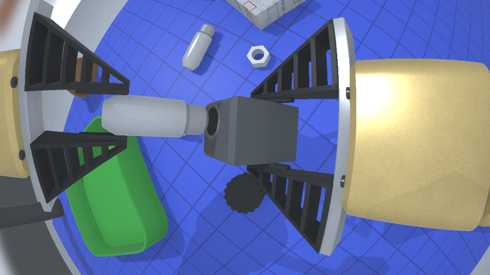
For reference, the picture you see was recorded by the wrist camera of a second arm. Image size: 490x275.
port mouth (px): [211, 121]
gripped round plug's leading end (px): [204, 120]
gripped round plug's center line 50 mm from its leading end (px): [112, 114]
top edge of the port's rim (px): [212, 106]
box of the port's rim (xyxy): [206, 106, 218, 135]
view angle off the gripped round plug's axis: 66°
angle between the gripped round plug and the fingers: 5°
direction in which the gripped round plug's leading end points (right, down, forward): [0.80, 0.03, 0.60]
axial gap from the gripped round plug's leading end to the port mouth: 4.5 mm
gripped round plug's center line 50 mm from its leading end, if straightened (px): [112, 115]
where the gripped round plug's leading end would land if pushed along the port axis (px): [211, 121]
